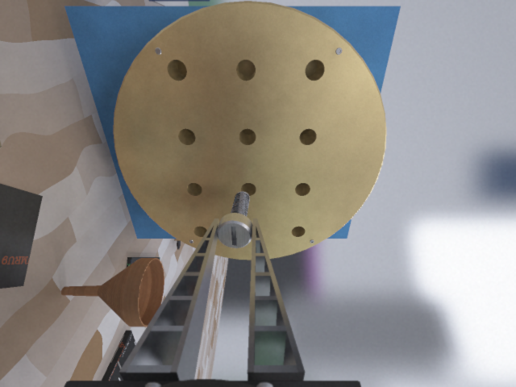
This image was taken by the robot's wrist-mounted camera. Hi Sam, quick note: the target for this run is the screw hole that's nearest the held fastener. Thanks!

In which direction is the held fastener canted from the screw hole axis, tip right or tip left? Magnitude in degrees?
4 deg right

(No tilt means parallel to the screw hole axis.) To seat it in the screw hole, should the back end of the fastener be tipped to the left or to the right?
right

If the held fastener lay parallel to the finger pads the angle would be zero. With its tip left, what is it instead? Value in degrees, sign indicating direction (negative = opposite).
-4

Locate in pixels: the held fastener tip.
[242, 197]

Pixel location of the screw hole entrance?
[248, 189]

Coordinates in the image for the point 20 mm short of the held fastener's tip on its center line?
[239, 212]

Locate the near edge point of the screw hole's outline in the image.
[249, 182]

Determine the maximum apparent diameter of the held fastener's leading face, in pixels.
15

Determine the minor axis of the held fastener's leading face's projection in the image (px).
12

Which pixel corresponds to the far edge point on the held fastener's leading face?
[242, 203]

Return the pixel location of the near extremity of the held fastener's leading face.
[242, 191]

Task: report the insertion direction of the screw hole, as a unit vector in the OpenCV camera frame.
[0.00, -0.52, 0.86]

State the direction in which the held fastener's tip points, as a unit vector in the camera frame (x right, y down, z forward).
[0.07, -0.52, 0.85]

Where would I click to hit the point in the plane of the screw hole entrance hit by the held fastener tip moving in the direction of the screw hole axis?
[243, 186]
